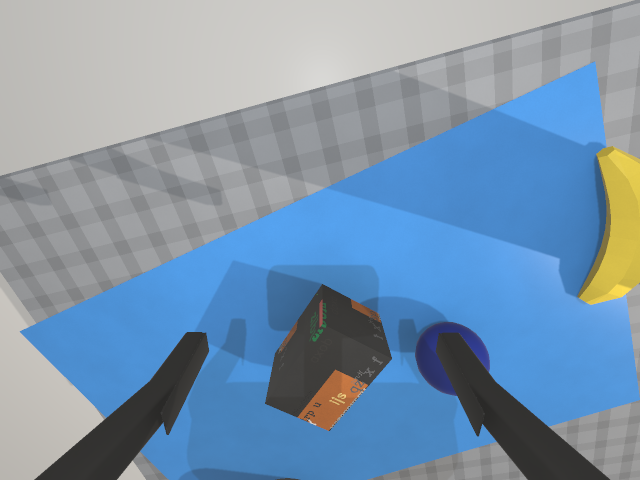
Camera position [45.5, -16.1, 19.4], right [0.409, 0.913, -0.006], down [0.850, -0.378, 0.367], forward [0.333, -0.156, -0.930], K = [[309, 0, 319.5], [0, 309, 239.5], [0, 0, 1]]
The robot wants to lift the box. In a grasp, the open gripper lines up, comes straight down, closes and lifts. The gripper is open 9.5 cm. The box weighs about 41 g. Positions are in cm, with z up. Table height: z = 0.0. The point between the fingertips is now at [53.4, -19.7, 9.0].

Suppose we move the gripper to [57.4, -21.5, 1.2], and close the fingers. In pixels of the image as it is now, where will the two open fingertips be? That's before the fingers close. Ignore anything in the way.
[253, 317] and [388, 318]

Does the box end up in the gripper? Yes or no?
Yes

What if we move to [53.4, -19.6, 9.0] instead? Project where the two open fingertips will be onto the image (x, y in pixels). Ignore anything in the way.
[208, 341] and [438, 341]

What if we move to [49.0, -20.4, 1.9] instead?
[199, 209] and [361, 208]

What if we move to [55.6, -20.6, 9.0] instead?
[215, 385] and [429, 386]

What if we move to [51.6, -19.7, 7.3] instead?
[199, 285] and [412, 286]

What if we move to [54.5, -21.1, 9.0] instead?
[193, 371] and [412, 371]

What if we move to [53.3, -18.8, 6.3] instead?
[240, 297] and [434, 297]

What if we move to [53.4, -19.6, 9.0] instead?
[209, 341] and [438, 341]

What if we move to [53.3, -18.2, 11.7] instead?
[215, 381] and [508, 382]
